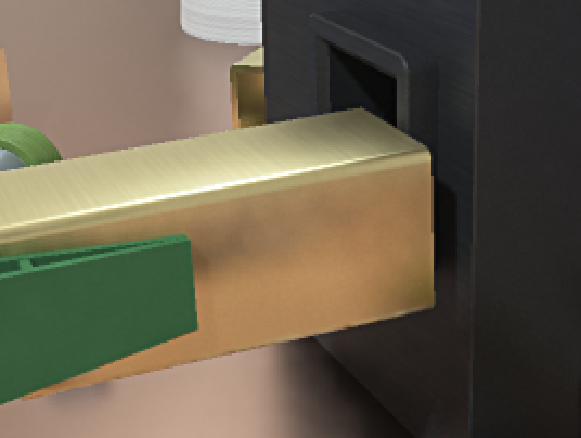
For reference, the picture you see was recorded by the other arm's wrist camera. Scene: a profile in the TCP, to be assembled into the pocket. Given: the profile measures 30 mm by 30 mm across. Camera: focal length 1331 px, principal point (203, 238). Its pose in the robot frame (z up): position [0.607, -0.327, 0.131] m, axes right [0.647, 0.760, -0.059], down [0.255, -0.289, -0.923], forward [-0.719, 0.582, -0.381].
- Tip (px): (394, 205)

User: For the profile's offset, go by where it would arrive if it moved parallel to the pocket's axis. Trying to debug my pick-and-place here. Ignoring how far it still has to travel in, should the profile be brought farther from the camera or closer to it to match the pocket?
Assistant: Farther

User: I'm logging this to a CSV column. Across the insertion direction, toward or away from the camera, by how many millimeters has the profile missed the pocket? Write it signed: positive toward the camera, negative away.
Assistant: 14

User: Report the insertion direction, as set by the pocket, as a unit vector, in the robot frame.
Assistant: [0.36, 0.93, 0.00]

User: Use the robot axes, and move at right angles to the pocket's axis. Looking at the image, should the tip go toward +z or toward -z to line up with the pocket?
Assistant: +z

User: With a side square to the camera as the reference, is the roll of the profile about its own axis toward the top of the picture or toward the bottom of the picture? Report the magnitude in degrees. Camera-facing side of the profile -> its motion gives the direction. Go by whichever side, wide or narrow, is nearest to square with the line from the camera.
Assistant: Down, 23°

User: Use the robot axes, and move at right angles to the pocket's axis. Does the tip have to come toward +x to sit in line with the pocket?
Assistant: No

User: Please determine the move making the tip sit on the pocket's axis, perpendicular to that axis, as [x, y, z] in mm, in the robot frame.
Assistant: [-16.9, 6.4, 6.7]
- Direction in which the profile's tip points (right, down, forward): [0.95, -0.19, 0.26]
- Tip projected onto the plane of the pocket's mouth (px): (398, 205)

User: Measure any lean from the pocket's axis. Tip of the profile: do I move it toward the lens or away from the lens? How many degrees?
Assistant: Away from the lens, 2°
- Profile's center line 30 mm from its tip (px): (237, 237)
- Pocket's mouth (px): (354, 141)
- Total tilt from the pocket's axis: 2°
